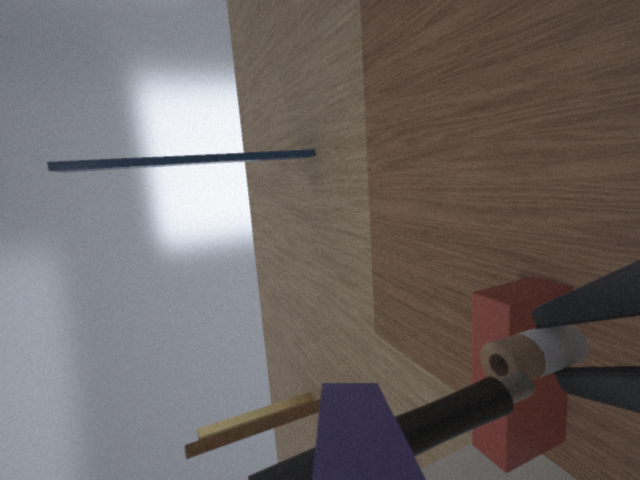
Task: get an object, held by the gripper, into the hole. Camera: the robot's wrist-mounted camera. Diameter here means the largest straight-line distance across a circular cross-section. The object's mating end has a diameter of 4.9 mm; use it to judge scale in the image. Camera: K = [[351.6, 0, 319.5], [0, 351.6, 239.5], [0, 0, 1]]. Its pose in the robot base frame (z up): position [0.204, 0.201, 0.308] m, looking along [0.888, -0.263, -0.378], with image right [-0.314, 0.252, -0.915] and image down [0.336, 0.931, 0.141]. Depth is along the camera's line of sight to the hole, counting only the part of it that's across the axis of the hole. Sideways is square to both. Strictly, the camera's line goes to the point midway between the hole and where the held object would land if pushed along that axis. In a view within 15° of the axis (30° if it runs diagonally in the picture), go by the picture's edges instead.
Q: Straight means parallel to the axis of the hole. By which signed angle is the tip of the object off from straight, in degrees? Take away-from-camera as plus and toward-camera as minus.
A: -3°
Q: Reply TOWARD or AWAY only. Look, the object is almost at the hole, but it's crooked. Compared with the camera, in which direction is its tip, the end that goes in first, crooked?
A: TOWARD
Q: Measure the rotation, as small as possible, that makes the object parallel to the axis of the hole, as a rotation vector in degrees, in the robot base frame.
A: [2, -2, 0]
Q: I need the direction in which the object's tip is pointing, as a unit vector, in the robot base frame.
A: [-0.04, -0.02, -1.00]
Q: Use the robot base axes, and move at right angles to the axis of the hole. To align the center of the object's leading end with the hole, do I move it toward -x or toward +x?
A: +x
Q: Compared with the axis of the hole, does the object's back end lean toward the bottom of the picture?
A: Yes
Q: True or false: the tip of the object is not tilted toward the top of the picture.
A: False
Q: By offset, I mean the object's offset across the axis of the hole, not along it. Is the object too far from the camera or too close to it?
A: Too close to the camera, by 4.8 mm.
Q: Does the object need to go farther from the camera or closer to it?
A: Farther from the camera, by 4.8 mm.
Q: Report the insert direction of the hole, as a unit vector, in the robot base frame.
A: [0.00, 0.02, -1.00]
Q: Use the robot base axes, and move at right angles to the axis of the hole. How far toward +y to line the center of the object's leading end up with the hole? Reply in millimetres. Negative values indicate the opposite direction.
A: -3.8
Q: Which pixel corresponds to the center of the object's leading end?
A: [524, 383]
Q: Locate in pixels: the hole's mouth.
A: [498, 365]
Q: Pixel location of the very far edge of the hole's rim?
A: [490, 368]
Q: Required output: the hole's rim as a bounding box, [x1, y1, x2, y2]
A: [488, 353, 507, 376]
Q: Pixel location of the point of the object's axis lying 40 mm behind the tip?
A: [357, 456]
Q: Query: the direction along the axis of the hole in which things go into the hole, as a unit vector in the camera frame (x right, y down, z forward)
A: [0.92, -0.12, 0.37]
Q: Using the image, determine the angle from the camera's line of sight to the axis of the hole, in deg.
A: 48°
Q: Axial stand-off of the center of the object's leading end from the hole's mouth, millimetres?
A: 0.3 mm
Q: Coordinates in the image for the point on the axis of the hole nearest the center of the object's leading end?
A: [497, 365]
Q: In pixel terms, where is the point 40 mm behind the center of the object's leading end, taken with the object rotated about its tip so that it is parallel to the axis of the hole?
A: [358, 447]
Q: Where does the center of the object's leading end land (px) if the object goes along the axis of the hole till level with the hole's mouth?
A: [525, 383]
